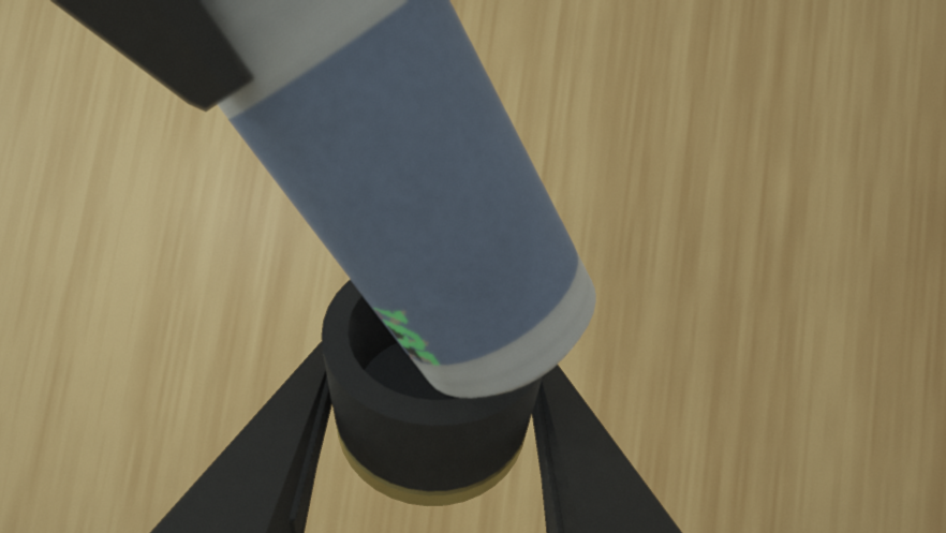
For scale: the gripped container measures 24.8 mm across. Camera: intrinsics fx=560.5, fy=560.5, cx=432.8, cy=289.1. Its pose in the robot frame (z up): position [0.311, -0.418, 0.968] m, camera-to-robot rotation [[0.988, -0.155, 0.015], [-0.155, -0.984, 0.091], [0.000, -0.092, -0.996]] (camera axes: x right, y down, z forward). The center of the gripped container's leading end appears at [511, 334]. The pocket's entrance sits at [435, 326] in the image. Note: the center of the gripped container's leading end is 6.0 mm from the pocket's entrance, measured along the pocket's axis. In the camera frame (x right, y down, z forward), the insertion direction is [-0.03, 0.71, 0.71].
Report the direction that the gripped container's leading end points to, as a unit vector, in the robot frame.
[0.39, -0.76, -0.51]
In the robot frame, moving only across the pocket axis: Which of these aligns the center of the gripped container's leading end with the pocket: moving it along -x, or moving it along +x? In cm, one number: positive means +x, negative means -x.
-0.89
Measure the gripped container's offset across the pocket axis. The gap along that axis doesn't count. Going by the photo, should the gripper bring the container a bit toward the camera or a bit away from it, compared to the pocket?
A bit away from the camera, 5.1 mm.
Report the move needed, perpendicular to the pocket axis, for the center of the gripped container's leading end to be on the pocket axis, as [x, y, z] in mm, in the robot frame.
[-8.9, 6.6, -3.9]
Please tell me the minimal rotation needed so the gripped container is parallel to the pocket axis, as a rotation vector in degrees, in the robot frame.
[16, 22, -21]
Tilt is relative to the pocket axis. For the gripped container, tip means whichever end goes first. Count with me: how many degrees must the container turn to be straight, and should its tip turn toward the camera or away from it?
9 degrees, away from the camera.
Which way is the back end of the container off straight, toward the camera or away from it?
Away from the camera, by 9°.
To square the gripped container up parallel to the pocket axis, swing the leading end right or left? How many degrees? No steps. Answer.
left, 33°
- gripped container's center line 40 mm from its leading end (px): [336, 57]
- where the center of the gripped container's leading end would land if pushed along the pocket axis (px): [505, 362]
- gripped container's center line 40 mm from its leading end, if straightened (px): [572, 20]
